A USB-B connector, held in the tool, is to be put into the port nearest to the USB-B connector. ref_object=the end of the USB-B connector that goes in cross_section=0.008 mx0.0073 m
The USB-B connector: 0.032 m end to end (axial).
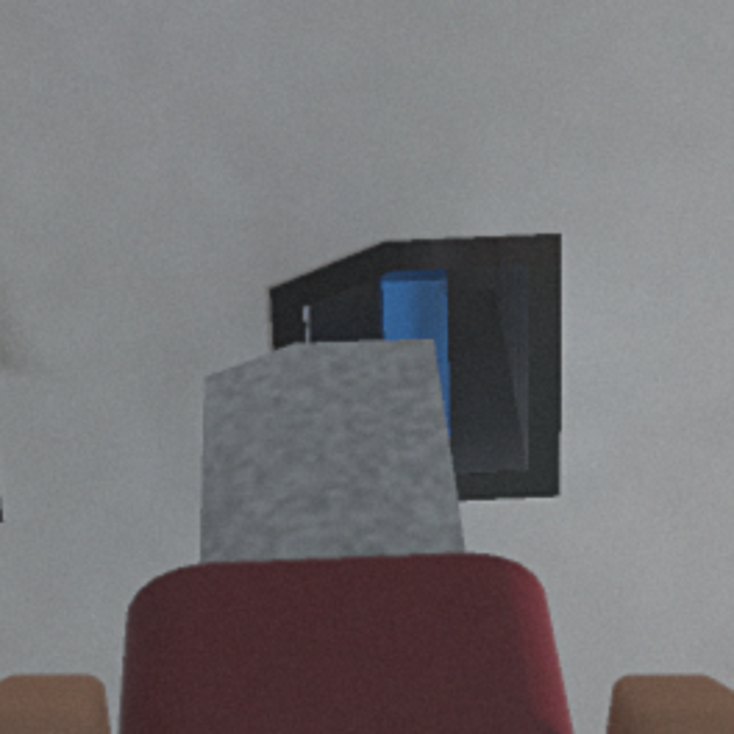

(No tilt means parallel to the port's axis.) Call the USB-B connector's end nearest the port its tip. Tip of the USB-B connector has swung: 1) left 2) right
1
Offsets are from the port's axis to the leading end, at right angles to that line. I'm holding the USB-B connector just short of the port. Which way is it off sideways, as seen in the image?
Left.
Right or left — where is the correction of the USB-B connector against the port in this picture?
Right
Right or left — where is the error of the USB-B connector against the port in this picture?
Left
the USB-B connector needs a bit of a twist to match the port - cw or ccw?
ccw
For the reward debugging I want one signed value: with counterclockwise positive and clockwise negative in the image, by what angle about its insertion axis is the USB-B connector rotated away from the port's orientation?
-2°
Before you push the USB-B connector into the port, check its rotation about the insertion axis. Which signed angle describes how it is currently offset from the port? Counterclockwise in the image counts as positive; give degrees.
-2°
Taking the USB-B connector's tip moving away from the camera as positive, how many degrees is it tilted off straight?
-5°
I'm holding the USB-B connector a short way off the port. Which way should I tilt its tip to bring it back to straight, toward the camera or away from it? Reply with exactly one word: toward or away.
away
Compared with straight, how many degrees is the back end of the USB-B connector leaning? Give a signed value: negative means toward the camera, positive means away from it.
+5°
